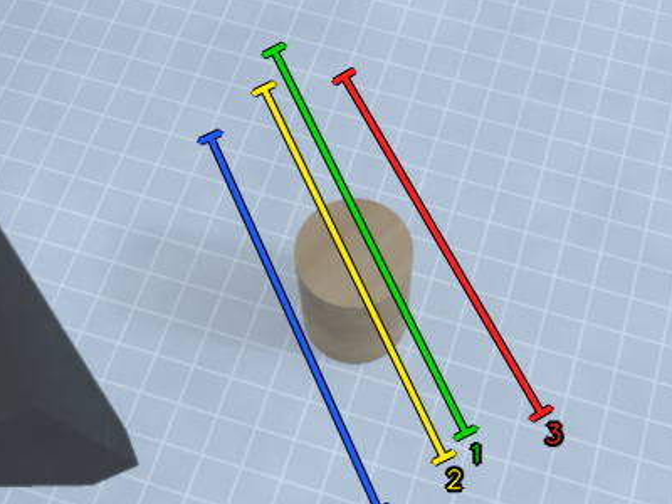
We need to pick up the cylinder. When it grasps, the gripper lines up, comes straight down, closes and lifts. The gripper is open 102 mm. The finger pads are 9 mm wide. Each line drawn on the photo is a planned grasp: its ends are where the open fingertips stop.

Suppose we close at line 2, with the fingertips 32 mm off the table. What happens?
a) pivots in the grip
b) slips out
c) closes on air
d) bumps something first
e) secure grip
e
